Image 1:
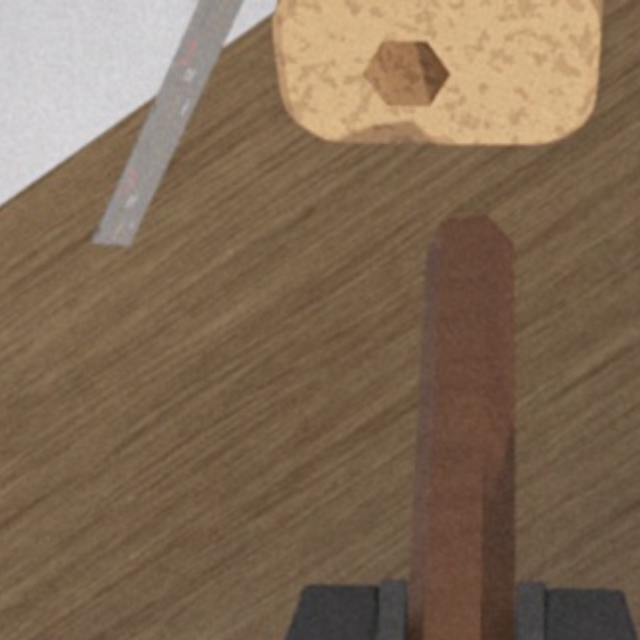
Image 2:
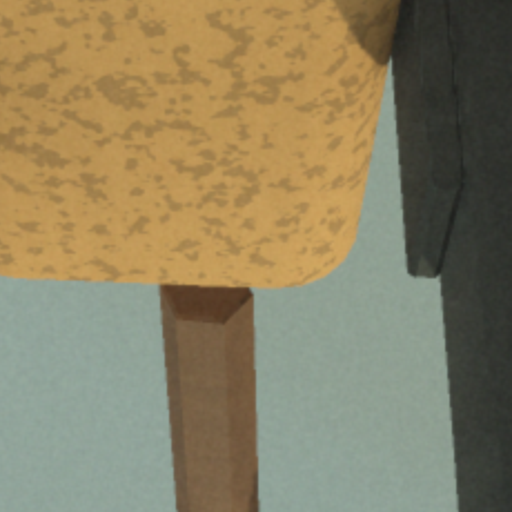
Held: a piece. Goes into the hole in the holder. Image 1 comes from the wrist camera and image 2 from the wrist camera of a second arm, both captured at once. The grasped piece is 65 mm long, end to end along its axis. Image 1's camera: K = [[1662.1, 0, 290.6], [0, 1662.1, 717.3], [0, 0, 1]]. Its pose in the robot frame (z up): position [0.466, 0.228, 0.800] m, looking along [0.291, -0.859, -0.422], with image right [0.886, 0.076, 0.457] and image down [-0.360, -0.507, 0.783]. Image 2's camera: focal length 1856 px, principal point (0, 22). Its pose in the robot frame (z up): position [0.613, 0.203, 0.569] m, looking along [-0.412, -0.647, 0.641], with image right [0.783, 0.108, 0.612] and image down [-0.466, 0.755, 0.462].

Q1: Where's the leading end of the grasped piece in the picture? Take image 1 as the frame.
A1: (469, 248)

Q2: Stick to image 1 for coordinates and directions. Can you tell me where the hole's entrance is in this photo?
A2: (406, 74)

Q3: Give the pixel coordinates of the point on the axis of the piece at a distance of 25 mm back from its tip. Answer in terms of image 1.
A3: (465, 415)

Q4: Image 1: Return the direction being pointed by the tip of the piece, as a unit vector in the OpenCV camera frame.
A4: [0.08, -0.77, 0.63]

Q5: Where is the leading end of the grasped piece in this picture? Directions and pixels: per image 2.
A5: (205, 287)

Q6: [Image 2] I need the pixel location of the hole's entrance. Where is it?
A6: (112, 174)

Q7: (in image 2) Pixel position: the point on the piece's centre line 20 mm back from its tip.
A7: (212, 416)

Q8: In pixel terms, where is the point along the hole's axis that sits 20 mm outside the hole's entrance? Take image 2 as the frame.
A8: (112, 299)

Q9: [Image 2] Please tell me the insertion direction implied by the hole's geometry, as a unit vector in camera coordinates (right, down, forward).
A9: [-0.05, -0.63, -0.77]

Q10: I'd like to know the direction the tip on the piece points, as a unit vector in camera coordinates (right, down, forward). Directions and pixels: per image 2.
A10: [-0.11, -0.74, -0.67]

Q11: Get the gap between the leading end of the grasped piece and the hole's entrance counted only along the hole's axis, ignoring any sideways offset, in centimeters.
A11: 2.2 cm

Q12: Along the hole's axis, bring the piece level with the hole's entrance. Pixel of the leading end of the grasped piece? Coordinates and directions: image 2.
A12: (216, 149)

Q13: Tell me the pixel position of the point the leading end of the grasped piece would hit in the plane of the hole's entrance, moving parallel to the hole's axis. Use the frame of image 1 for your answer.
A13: (487, 97)

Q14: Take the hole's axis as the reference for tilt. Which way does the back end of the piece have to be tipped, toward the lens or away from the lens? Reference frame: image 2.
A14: Away from the lens

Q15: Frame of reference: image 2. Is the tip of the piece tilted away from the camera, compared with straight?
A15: Yes

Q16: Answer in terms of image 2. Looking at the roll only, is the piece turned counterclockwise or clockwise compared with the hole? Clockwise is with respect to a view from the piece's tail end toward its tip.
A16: Counterclockwise

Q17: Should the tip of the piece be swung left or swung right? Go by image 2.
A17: It should be swung right.

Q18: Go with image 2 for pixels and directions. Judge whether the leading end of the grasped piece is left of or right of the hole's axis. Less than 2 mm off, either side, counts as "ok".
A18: Right

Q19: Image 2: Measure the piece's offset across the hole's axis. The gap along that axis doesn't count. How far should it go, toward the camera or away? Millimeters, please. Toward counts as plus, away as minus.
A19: +3 mm

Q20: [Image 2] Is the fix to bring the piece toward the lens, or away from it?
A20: Toward the lens, 3 mm.
